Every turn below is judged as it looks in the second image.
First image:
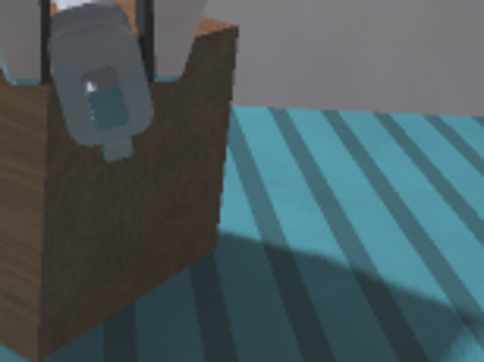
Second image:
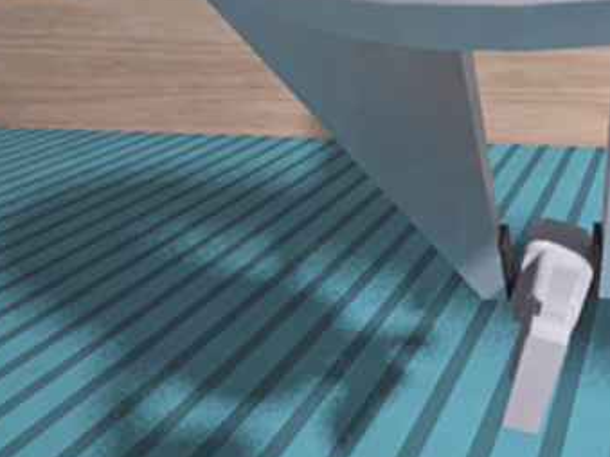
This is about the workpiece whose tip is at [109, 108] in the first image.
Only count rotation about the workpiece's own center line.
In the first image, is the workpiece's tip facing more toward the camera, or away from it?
toward

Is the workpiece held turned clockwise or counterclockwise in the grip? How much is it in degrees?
17 deg clockwise
